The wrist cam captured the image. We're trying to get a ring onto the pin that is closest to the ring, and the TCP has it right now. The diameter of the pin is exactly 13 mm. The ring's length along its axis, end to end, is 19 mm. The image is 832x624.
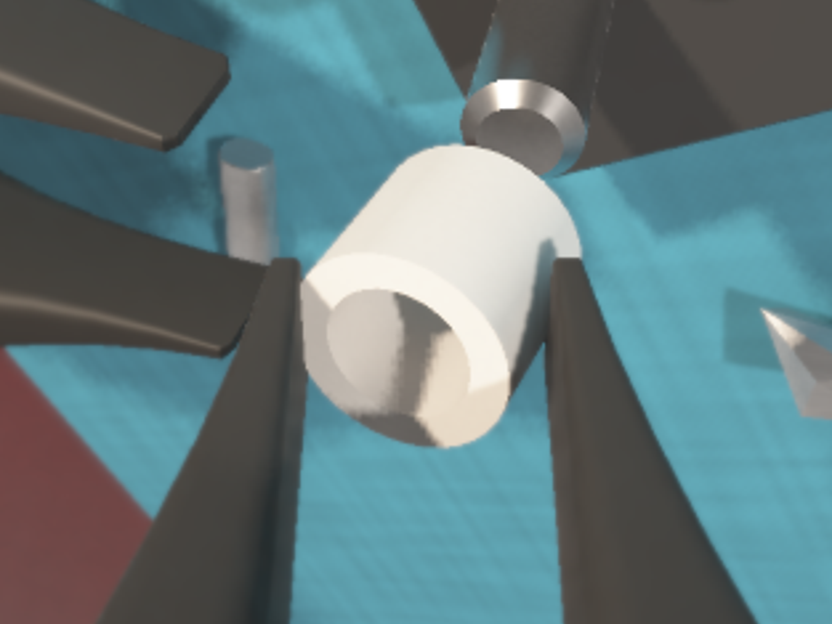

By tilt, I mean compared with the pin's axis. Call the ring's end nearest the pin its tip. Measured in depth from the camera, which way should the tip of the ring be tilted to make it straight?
Toward the camera
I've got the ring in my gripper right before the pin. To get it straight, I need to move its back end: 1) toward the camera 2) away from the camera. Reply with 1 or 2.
2
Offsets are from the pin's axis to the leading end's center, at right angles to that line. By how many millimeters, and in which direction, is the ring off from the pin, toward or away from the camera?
2 mm away from the camera
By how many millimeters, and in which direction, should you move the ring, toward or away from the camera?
2 mm toward the camera
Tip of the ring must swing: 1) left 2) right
1
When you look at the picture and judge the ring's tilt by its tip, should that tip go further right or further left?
The tip should go further left.
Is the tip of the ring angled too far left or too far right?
Too far right
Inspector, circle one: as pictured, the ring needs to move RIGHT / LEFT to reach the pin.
Right
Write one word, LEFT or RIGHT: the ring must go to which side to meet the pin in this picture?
RIGHT
